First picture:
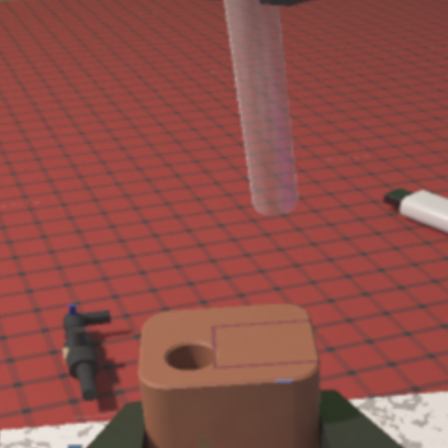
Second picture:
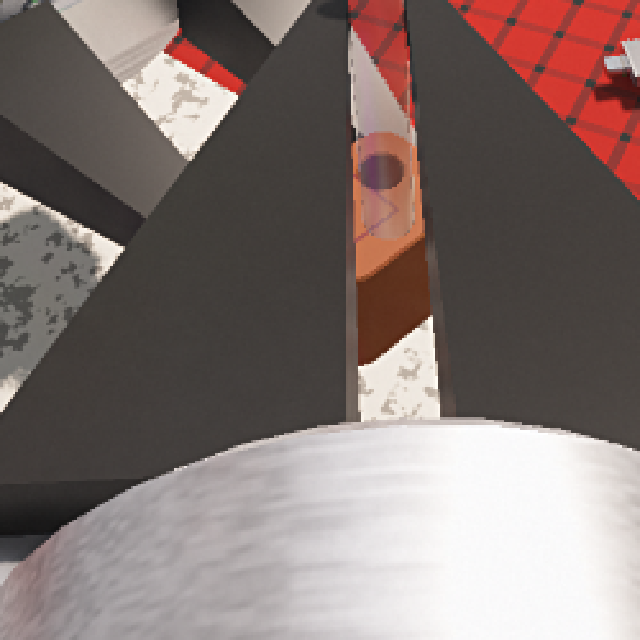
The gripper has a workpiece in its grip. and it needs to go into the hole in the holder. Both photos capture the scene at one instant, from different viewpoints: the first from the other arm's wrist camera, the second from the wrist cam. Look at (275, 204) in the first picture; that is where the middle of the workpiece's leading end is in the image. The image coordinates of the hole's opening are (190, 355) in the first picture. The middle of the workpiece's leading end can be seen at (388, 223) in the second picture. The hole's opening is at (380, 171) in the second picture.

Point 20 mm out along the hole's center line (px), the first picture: (181, 251)
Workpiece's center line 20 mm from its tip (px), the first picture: (263, 99)
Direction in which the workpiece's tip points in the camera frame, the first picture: [0.18, 0.71, 0.68]
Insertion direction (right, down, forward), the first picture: [0.08, 0.80, 0.60]
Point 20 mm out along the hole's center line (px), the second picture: (375, 91)
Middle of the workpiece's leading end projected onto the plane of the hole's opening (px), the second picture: (392, 292)
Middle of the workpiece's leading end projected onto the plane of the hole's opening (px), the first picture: (277, 289)

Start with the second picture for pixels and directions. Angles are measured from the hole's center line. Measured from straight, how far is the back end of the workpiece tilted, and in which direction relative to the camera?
9°, away from the camera

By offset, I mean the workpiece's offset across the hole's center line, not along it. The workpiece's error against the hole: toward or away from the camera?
Toward

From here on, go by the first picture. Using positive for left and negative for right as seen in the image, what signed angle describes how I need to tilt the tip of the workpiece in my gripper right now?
6°

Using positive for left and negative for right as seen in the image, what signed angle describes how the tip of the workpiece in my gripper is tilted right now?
-6°
